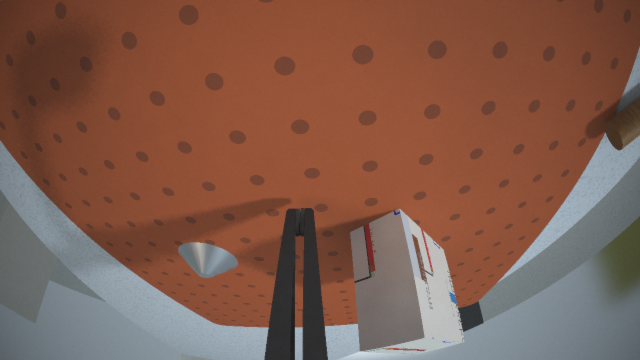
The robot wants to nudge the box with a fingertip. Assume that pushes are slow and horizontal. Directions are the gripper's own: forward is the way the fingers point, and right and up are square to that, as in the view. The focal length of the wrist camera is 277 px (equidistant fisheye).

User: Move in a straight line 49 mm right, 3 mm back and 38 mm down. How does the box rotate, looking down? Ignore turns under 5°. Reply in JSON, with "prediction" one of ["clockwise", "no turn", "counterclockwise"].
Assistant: {"prediction": "no turn"}
